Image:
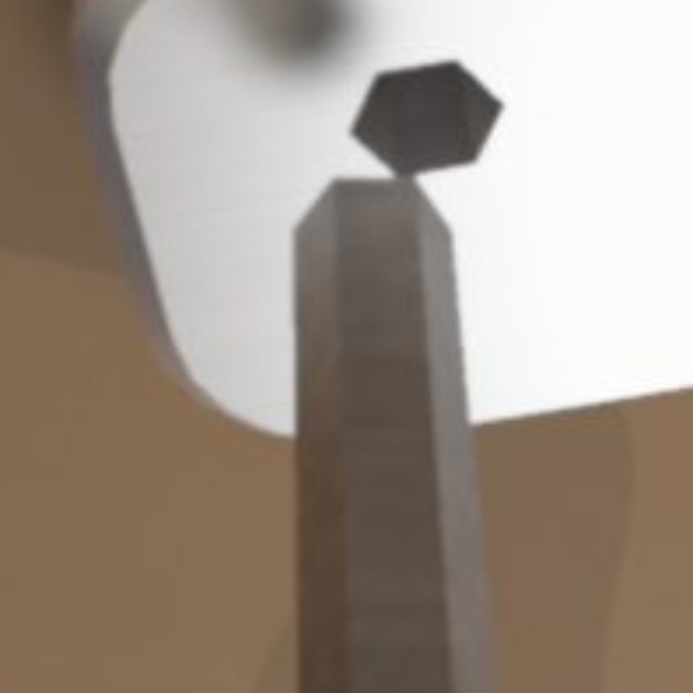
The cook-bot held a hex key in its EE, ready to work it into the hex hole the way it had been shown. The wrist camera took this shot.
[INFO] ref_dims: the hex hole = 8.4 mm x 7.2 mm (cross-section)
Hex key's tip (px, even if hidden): x=372, y=223
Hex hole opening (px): x=427, y=119
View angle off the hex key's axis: 43°
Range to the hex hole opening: 13.2 cm
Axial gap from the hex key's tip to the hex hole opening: 6.7 mm
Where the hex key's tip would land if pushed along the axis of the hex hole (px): x=360, y=132

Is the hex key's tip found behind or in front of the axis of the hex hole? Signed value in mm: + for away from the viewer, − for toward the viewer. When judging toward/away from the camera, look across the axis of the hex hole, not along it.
+0.2

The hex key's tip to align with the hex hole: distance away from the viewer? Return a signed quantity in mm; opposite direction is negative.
-0.2

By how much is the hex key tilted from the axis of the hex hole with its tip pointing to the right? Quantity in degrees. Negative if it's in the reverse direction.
+3

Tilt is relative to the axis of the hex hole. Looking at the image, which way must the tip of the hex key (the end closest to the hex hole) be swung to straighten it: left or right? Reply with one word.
left

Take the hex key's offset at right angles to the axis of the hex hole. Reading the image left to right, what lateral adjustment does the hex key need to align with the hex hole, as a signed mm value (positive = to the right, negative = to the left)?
+3.5 mm

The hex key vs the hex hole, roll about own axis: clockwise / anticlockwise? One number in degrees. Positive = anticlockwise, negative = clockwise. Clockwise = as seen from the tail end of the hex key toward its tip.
-10
